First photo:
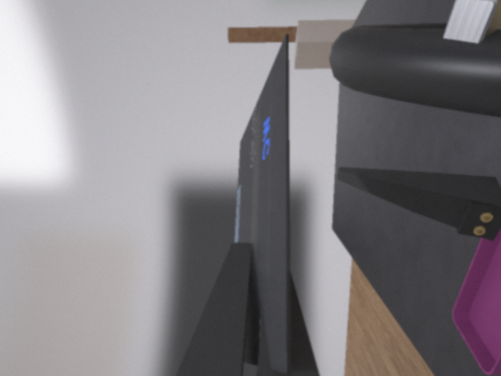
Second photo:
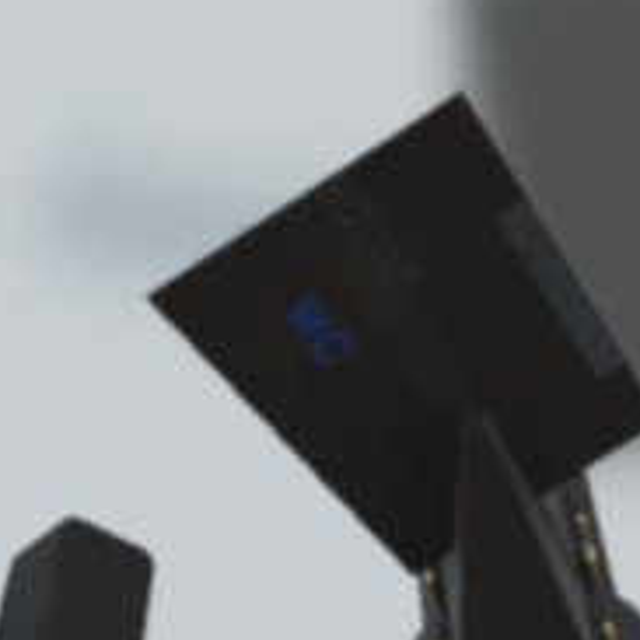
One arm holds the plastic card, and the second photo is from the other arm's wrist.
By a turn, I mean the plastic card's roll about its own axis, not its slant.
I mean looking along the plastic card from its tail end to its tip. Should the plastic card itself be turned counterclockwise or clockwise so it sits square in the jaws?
Counterclockwise
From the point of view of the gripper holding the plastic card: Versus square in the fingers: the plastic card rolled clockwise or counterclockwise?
Clockwise
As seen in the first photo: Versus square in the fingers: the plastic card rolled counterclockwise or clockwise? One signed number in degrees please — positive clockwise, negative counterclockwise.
15
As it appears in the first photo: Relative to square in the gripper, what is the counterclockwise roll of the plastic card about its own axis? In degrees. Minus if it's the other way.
-15
